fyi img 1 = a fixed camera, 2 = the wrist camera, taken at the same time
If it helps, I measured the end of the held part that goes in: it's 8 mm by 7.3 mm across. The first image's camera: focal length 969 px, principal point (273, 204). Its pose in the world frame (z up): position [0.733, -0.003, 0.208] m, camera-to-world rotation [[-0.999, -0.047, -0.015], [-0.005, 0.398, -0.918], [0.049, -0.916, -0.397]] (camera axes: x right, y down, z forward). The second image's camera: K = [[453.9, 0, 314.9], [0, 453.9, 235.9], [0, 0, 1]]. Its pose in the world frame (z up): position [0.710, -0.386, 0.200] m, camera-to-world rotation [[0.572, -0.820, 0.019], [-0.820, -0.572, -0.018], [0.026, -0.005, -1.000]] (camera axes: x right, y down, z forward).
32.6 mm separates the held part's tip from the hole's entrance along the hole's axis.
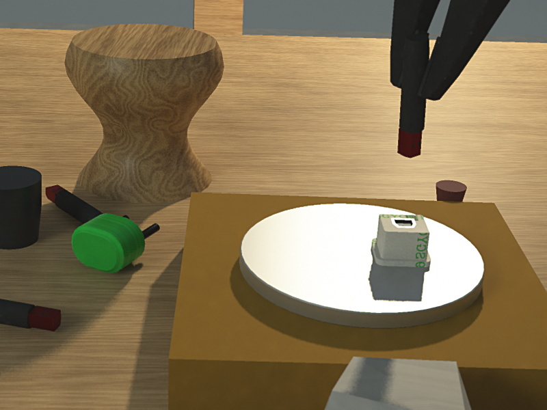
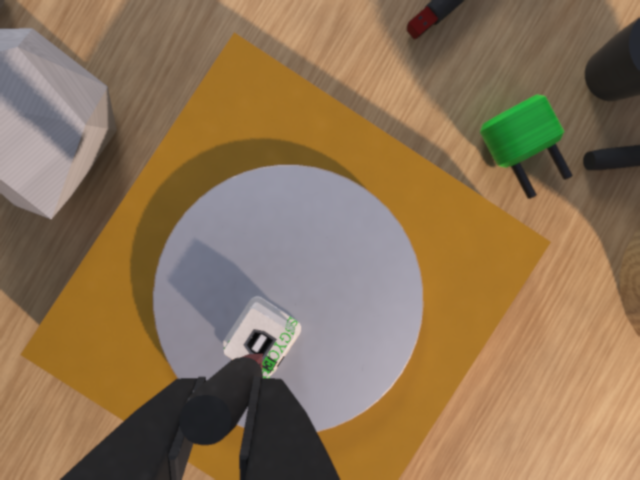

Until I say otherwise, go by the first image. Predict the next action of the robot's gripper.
Swing the held part's tail end 2° to the right and 6° further from the camera, pivoting on its leading end. Roll it 33° clockwise, as seen from its tail end. Move the held part 0.0008 m to the right. Then guide it straight in.

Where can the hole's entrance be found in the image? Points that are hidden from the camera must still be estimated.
(403, 223)

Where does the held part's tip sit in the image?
(409, 153)

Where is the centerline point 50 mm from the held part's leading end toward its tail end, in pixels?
(417, 42)

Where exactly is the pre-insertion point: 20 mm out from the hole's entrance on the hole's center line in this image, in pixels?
(408, 181)

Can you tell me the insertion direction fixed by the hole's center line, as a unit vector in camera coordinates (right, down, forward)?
[-0.05, 0.92, 0.40]

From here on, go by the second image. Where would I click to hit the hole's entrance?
(259, 343)

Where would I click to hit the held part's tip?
(250, 367)

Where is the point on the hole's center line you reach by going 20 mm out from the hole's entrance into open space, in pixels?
(253, 358)

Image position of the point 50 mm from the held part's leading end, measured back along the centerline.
(208, 416)

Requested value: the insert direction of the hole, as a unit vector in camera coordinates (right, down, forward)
[-0.03, 0.00, 1.00]

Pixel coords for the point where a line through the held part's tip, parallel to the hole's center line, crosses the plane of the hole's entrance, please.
(260, 342)

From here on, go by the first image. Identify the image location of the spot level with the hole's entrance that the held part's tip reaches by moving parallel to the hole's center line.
(402, 222)
